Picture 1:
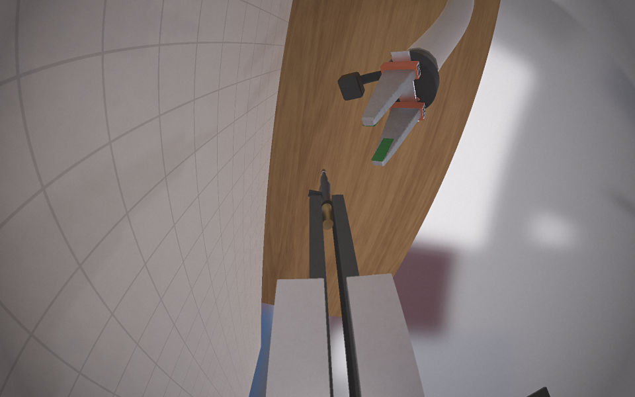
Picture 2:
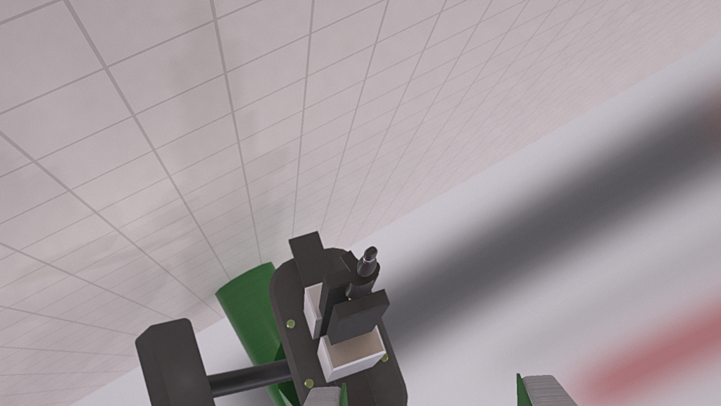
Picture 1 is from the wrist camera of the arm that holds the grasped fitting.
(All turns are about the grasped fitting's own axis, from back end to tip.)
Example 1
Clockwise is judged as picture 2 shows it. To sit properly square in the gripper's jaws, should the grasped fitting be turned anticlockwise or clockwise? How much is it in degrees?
clockwise, 15.0°
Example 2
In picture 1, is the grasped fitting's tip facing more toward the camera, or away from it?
away
